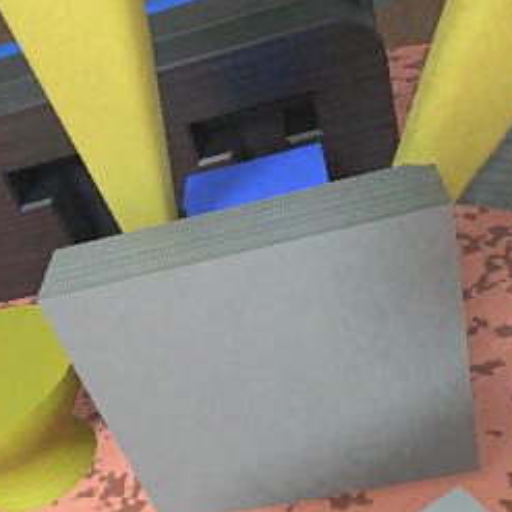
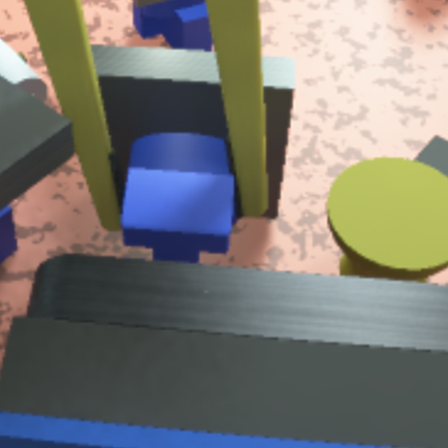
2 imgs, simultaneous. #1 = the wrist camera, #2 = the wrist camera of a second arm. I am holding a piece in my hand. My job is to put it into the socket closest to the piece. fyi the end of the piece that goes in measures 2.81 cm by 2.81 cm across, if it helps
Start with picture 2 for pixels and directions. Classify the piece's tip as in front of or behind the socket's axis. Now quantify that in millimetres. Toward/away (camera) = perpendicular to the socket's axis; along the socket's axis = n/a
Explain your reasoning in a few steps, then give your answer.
Picture 2: tip at [174, 264], socket at [167, 332]
Picture 1: tip at [269, 214], socket at [264, 167]
Let g be the gap along the axis, d the offset away from picture 2's camera, and s the offset to the right in picture 2
s ≈ -0.3 mm
In picture 2 it looks 18.2 mm out along the axis: 0.82 g - 0.57 d = 18.2
In picture 1 it looks 10.0 mm out along the axis: 0.45 g + 0.87 d + 0.22 s = 10.0
Solving: g = 22.2 mm, d = 0.1 mm
=> 0.1 mm behind
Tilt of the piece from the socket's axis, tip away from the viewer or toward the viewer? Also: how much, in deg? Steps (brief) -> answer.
Tip at [174, 264]
50 mm back along its center line: [188, 132]
If it were straight, that would be at [189, 133]
The difference has a component of 0.4 px toward the viewer
At about 2.41 px/mm, that's 0.4 / 2.41 = 0.2 mm
Its back end leans asin(0.2 / 50) = 0° that way
=> 0 degrees
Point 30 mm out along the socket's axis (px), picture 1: [268, 233]
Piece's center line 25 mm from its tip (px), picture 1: [273, 281]
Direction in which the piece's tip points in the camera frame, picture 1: [0.00, -0.63, 0.77]
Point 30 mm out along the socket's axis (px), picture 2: [178, 241]
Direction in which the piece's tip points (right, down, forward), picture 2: [-0.13, 0.78, -0.61]
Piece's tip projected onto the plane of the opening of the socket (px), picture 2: [166, 332]
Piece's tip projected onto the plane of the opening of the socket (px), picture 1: [266, 167]
